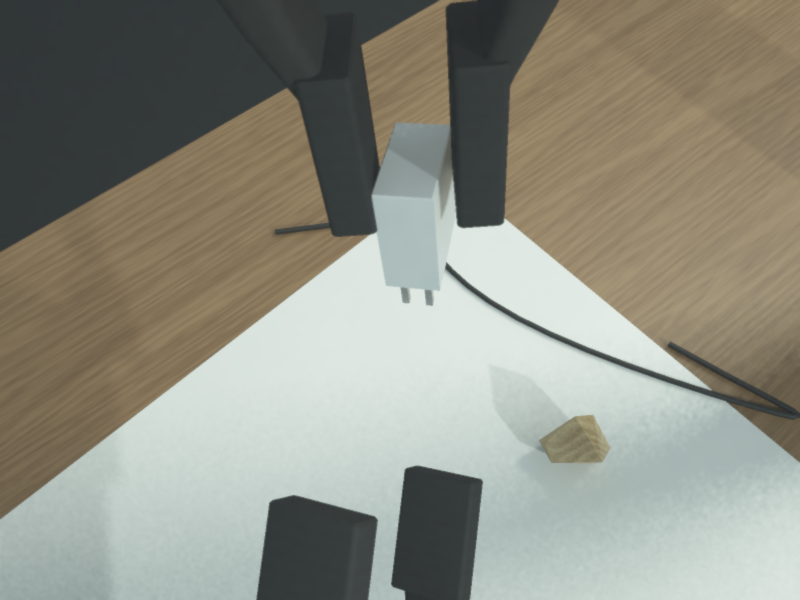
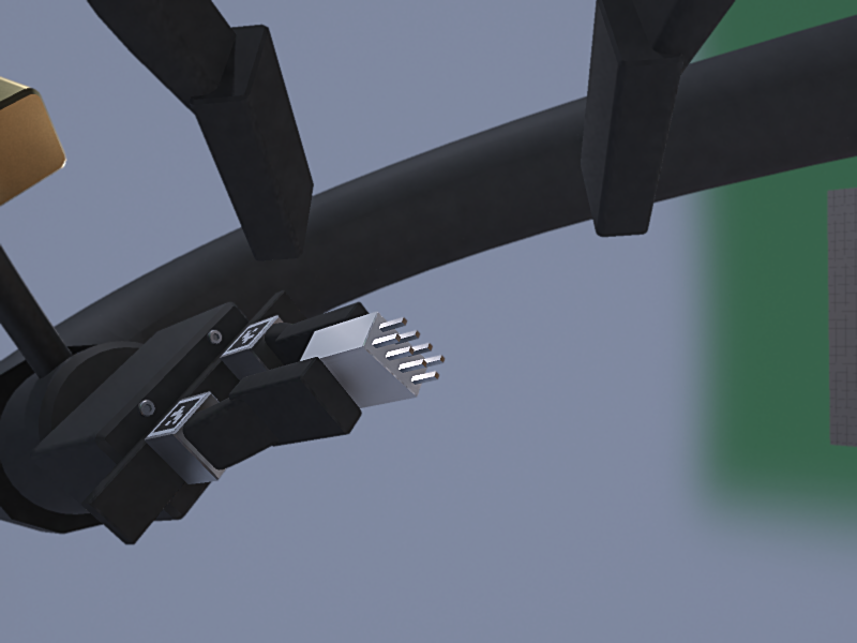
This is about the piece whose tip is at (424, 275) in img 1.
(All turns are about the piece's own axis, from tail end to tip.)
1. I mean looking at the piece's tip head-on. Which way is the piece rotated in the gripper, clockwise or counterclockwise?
counterclockwise
